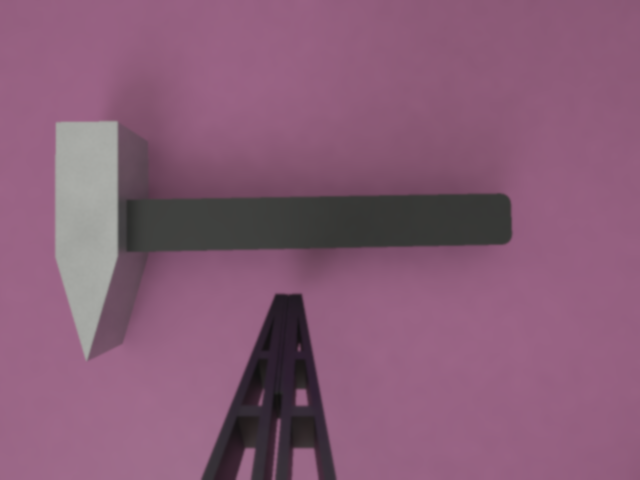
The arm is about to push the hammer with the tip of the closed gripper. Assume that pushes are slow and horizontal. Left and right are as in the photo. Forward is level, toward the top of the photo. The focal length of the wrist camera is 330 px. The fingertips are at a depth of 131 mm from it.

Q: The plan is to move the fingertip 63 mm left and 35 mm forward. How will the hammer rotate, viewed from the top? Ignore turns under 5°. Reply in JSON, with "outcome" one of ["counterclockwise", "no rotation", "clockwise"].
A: {"outcome": "counterclockwise"}
